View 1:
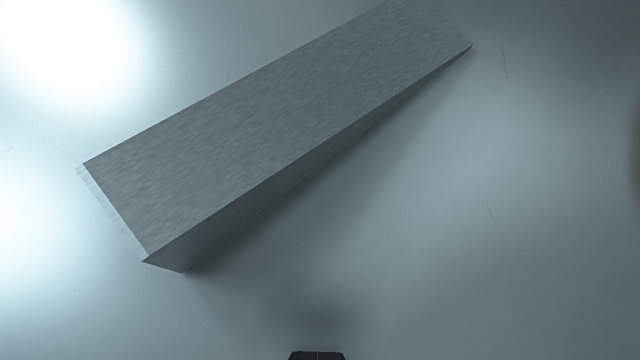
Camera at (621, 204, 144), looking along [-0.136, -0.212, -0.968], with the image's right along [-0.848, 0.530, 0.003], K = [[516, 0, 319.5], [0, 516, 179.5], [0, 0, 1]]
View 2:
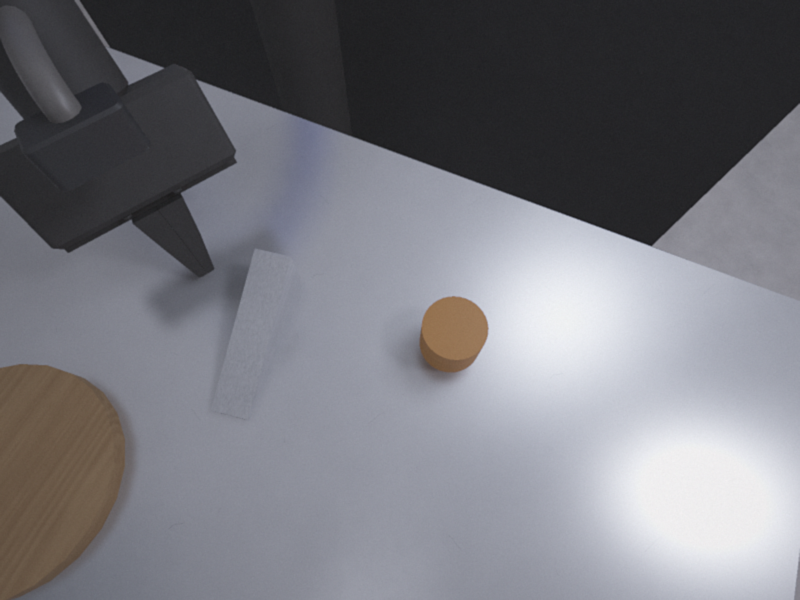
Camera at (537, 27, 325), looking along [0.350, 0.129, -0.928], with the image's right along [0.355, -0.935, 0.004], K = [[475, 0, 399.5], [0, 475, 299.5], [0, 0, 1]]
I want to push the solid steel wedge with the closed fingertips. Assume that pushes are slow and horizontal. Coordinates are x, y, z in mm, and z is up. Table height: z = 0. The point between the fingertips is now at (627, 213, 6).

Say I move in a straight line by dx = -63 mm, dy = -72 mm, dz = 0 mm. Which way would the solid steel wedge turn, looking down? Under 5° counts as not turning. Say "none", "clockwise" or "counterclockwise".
counterclockwise

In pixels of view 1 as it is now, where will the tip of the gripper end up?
(368, 27)

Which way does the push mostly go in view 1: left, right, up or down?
up

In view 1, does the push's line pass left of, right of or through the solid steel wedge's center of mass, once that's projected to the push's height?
Right of it

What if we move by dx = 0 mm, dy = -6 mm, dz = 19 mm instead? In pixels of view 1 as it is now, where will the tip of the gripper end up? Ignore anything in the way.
(300, 339)
